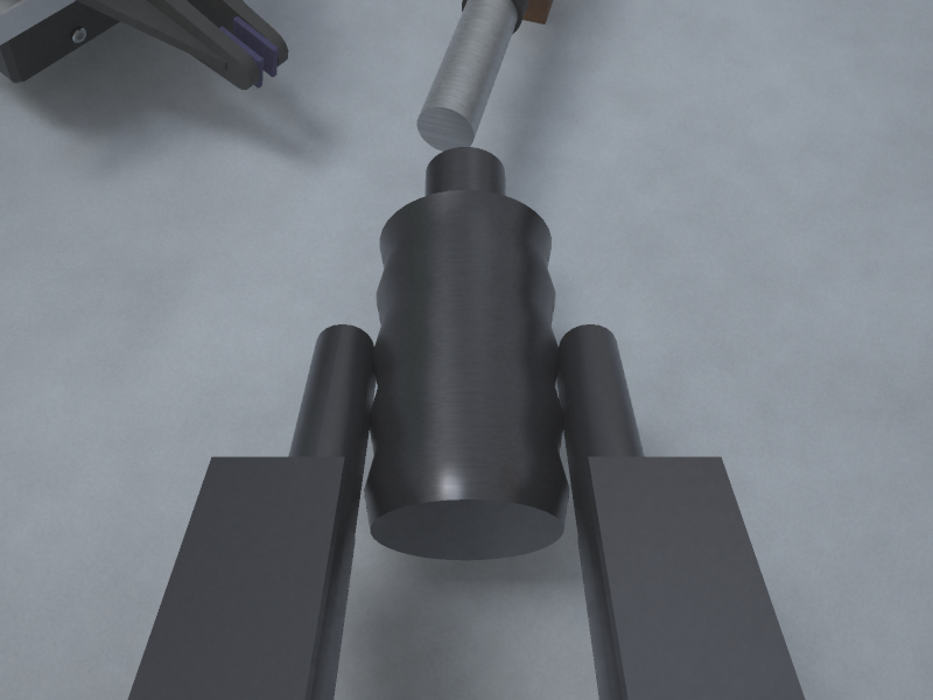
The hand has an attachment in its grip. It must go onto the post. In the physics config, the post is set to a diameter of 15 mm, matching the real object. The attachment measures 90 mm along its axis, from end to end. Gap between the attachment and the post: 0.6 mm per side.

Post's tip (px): x=445, y=130
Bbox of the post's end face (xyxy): [417, 107, 474, 152]
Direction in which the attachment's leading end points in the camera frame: [0.00, -0.86, 0.51]
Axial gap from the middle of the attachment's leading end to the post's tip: 11 mm
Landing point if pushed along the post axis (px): x=476, y=142
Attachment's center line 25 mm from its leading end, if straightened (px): x=437, y=252
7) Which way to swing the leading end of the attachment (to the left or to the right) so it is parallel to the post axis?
Right
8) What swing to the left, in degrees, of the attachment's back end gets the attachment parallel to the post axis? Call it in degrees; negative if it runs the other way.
15
